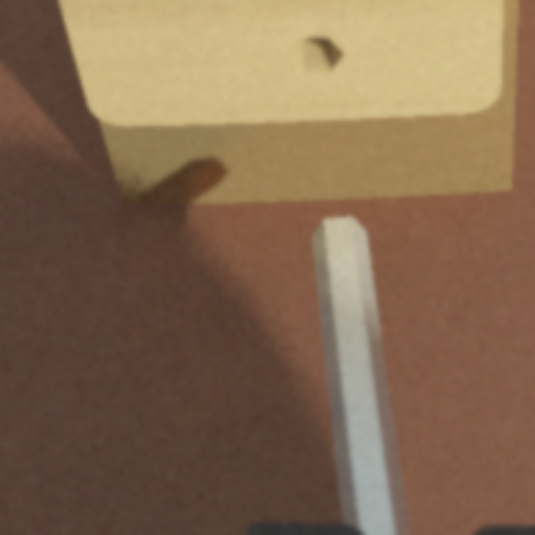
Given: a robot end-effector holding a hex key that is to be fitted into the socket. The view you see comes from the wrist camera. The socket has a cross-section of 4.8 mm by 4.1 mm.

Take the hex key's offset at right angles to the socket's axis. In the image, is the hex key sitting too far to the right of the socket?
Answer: Yes
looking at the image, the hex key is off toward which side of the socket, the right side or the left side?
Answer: the right side
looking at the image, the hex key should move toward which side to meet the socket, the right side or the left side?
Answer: the left side
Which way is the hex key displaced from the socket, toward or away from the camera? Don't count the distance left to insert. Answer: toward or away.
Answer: away
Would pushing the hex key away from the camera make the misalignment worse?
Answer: Yes
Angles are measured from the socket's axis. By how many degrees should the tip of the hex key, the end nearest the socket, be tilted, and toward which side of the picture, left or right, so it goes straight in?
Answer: 4.3° to the right
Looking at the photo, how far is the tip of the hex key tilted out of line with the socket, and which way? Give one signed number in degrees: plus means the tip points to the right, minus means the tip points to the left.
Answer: -4.3°
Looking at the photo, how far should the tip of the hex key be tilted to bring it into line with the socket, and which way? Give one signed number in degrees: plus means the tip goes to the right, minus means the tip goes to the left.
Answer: 4.3°
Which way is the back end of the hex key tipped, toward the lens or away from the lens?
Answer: Toward the lens
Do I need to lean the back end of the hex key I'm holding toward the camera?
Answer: No.
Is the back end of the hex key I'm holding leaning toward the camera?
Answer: Yes.
